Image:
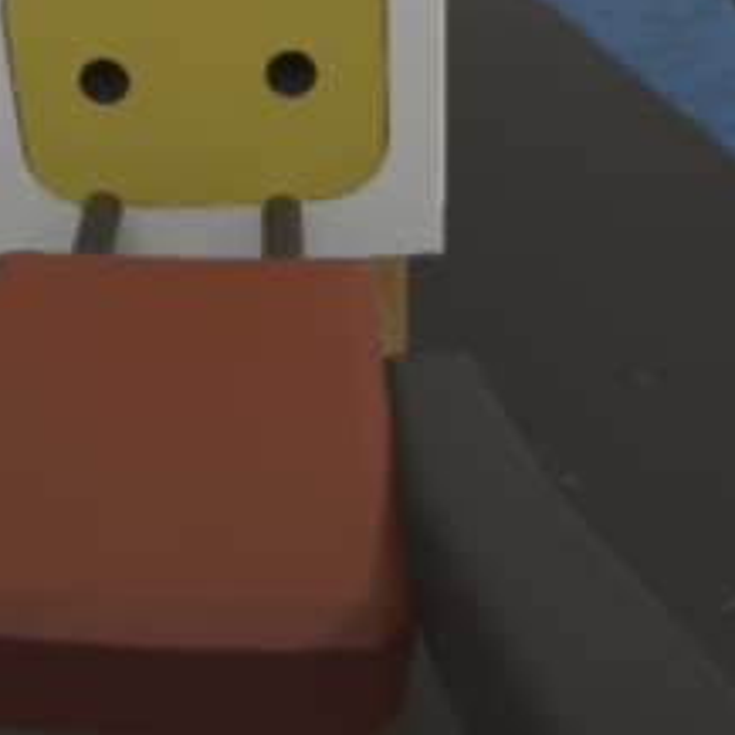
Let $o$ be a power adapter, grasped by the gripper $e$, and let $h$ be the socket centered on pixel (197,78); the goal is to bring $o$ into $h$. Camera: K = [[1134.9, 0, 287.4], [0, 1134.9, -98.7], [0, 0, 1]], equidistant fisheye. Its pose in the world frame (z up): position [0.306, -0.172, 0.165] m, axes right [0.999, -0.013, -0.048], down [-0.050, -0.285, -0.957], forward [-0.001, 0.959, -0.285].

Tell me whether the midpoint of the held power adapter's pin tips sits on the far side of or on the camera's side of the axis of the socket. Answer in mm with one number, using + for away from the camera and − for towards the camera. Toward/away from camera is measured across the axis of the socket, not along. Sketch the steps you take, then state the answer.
Tip at (192, 208), socket at (197, 78)
Gap along the axis ≈ 0.1 mm
Pushed straight in, it lands at (192, 207)
Its miss has a component of 128.5 px away from the camera
Scale that way ≈ 8.38 px/mm
Offset = 128.5 / 8.38 = 15.3 mm
Answer: 15.3
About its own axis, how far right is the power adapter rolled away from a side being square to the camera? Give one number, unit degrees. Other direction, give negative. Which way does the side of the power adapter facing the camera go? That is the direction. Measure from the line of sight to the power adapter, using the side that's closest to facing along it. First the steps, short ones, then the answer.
Across its tip, its midline runs from (84, 205) to (301, 209)
Square to the camera, that would run from (84, 194) to (300, 220)
So it's rolled about 7° left
Answer: -7
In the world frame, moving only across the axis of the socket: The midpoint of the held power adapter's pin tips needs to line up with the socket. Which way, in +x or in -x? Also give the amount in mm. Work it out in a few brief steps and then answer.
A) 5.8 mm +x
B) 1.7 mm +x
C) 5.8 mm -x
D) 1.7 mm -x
Move right ≈ -1.2 mm, along [0.98, 0.00, -0.19]
Move away from the camera ≈ -15.3 mm, along [-0.19, 0.00, -0.98]
x: -1.2 × 0.98 + -15.3 × -0.19 = 1.7 mm
Answer: B
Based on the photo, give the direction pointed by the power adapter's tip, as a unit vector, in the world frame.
[0.00, 1.00, 0.00]
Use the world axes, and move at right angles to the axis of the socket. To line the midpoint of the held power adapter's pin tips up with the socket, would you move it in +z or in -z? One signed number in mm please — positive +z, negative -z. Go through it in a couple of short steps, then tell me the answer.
Move right ≈ -1.2 mm, along [0.98, 0.00, -0.19]
Move away from the camera ≈ -15.3 mm, along [-0.19, 0.00, -0.98]
z: -1.2 × -0.19 + -15.3 × -0.98 = 15.2 mm
Answer: 15.2
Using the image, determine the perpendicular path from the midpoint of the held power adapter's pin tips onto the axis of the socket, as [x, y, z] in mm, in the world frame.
[1.7, 0.0, 15.3]
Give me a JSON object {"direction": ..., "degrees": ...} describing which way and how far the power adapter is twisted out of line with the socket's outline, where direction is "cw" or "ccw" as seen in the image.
{"direction": "cw", "degrees": 4}
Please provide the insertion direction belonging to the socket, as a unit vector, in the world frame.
[0.00, 1.00, 0.00]
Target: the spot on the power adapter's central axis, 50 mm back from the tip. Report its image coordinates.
(152, 571)
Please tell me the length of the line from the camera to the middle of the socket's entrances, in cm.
11.5 cm
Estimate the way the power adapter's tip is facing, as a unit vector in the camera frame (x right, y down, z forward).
[-0.01, -0.28, 0.96]
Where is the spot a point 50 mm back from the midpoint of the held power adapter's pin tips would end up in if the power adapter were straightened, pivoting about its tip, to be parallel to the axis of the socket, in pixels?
(152, 571)
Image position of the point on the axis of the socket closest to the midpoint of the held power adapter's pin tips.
(197, 79)
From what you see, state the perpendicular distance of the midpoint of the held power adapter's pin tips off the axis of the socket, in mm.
15.4 mm
